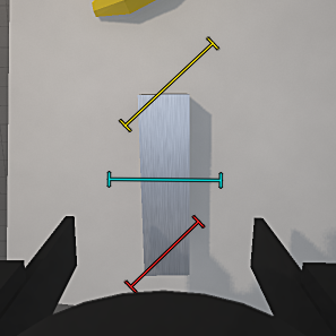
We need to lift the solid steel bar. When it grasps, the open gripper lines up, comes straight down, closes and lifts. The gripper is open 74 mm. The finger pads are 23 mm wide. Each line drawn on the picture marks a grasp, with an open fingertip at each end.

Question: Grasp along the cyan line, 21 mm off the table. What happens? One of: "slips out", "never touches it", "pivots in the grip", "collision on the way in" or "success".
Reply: success
